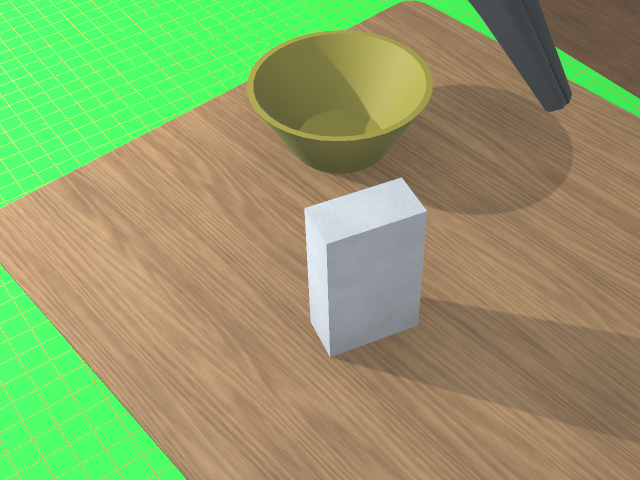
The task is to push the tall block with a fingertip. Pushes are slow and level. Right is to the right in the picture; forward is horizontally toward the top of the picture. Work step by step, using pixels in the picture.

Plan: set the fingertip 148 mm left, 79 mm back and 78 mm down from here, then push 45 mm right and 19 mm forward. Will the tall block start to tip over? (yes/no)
Center of mass: (364, 270)
Path: (223, 367) to (326, 331)
The push is 4 mm up, and the edge of the base is 22 mm past the center of mass.
Tipping takes table friction over about 5.5, and most tables have less.
Answer: no
